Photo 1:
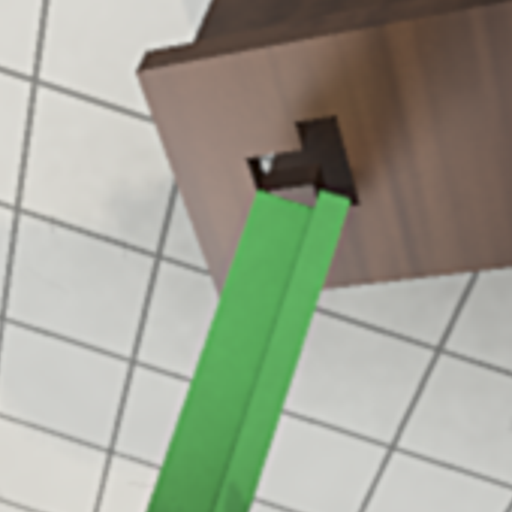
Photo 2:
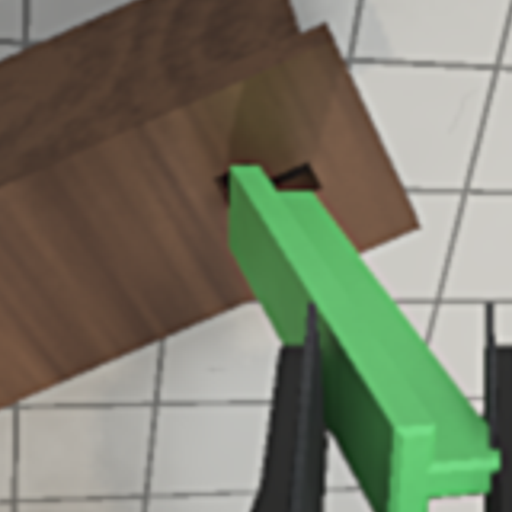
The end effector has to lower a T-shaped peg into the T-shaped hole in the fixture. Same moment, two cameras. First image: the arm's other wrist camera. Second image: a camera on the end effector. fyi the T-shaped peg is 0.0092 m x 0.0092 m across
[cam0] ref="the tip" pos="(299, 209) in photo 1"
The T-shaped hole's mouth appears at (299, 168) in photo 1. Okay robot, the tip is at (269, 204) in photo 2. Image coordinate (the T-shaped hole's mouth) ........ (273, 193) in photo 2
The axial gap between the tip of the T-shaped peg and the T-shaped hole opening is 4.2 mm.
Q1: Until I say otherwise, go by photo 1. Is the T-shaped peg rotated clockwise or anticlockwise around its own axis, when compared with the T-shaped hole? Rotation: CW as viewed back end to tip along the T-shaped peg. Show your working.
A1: Across its tip, its midline runs from (261, 196) to (338, 221)
Matched to the T-shaped hole, that would run from (263, 209) to (337, 208)
So it's rolled about 29° clockwise
Answer: Clockwise
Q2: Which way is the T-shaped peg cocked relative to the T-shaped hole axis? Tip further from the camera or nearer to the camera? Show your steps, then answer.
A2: If it were straight, the T-shaped peg would be seen about 37° from end-on
It's seen about 56° from end-on
Its back end leans 56 - 37 = 19° further from the camera, so its tip points nearer to the camera
Answer: Nearer
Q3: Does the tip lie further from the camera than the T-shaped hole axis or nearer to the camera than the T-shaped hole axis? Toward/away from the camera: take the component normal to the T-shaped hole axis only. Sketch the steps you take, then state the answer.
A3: Photo 1: tip at (299, 209), T-shaped hole at (299, 168)
Photo 2: tip at (269, 204), T-shaped hole at (273, 193)
Let g be the gap along the axis, d the offset away from photo 1's camera, and s the offset to the right in photo 1
s ≈ 1.3 mm
In photo 1 it looks 3.7 mm out along the axis: 0.58 g + 0.81 d - 0.01 s = 3.7
In photo 2 it looks 1.1 mm out along the axis: 0.61 g - 0.75 d - 0.26 s = 1.1
Solving: g = 4.3 mm, d = 1.5 mm
Answer: Further
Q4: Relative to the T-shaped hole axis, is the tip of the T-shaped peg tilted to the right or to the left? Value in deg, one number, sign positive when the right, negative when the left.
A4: 1
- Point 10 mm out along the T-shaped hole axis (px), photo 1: (280, 228)
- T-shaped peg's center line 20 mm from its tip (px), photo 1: (243, 377)
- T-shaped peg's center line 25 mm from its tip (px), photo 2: (321, 283)
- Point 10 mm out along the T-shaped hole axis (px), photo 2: (288, 247)
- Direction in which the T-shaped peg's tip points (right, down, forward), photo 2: [-0.30, -0.41, 0.86]
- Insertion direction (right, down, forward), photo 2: [-0.24, -0.68, 0.70]
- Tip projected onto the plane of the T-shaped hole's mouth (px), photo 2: (264, 182)
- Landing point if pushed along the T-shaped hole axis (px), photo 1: (307, 184)
